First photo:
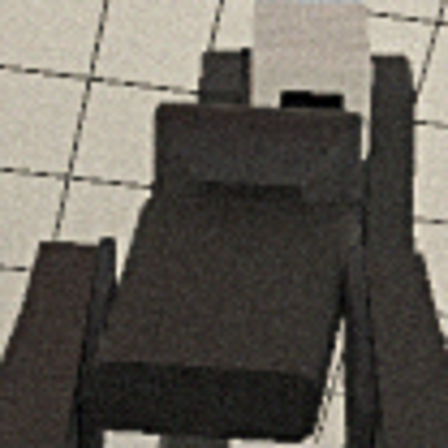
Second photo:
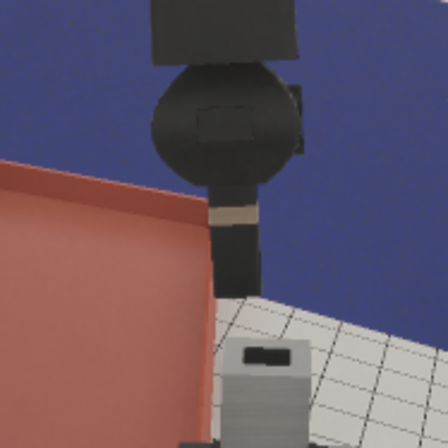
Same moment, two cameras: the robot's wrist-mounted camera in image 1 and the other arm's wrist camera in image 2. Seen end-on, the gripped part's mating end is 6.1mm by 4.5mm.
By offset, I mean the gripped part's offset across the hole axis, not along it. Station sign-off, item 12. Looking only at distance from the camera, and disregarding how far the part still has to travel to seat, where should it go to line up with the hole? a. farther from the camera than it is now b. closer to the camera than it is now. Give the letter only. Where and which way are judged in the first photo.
a

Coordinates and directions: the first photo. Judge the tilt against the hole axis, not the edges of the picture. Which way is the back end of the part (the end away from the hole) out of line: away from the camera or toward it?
Toward it

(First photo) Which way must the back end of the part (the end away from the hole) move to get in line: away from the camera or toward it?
Away from the camera

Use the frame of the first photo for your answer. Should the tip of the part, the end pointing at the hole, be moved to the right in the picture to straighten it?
No

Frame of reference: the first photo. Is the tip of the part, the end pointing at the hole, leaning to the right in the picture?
Yes

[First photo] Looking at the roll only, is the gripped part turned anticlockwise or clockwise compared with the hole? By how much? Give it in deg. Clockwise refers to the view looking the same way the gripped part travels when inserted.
0°

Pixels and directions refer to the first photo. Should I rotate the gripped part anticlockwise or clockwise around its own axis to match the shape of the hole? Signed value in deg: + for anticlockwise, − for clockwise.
0

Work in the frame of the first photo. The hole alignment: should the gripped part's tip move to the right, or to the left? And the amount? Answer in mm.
4 mm right

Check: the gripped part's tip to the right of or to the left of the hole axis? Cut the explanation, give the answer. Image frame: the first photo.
left
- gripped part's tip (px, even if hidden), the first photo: (271, 144)
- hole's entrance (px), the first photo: (311, 113)
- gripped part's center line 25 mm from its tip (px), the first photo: (251, 219)
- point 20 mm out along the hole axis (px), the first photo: (315, 213)
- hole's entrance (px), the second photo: (267, 356)
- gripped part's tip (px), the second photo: (238, 294)
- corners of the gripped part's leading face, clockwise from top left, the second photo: (215, 291), (262, 289), (261, 297), (213, 299)
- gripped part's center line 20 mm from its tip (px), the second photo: (229, 136)
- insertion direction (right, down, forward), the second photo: [-0.03, 0.88, 0.48]
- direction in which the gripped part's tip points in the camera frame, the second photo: [0.05, 0.96, 0.26]
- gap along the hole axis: 8 mm
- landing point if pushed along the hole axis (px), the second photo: (237, 352)
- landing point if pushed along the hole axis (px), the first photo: (271, 104)

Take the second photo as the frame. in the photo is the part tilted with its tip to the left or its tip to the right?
right

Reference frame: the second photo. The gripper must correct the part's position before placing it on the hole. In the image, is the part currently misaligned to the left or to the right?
To the left

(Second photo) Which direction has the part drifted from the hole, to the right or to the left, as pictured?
It has drifted to the left.

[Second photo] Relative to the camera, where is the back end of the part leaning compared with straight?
Away from the camera
